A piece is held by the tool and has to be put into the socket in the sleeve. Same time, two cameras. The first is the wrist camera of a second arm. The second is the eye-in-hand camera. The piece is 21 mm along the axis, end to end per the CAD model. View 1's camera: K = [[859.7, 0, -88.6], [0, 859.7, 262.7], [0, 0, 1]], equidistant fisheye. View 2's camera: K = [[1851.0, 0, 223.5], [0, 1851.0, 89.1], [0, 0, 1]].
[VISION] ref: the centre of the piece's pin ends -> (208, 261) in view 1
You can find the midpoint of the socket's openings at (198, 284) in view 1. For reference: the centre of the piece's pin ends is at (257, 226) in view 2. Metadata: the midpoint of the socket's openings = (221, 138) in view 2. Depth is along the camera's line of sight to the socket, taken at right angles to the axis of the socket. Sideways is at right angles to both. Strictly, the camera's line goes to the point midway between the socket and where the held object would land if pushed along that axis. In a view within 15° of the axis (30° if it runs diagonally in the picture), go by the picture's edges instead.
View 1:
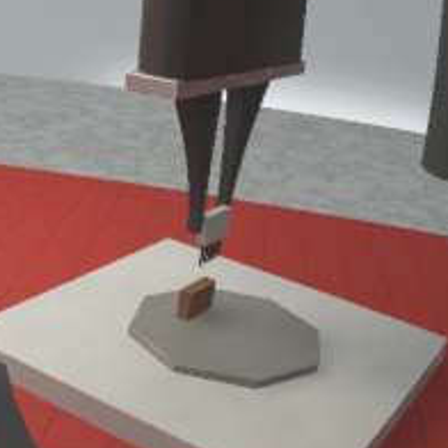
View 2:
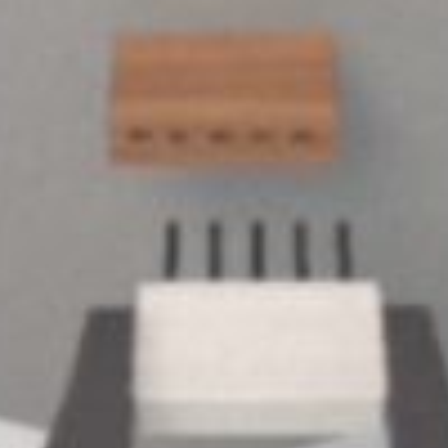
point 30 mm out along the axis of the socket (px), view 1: (208, 213)
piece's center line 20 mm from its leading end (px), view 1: (215, 213)
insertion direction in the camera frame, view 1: [-0.01, 0.92, 0.39]
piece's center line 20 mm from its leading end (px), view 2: (259, 405)
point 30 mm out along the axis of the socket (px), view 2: (218, 393)
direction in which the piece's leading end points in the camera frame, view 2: [0.01, -0.61, 0.80]
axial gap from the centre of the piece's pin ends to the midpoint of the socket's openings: 0.0098 m
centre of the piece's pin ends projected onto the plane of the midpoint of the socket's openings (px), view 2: (256, 151)
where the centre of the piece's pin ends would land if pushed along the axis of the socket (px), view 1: (205, 283)

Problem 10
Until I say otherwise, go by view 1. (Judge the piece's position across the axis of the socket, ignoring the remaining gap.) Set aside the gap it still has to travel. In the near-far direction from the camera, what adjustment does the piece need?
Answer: Move it nearer the camera.

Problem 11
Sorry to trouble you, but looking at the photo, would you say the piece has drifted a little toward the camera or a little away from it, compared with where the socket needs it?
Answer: away

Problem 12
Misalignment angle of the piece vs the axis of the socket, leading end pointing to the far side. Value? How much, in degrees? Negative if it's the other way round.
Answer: 0.0

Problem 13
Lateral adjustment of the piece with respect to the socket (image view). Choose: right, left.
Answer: Left
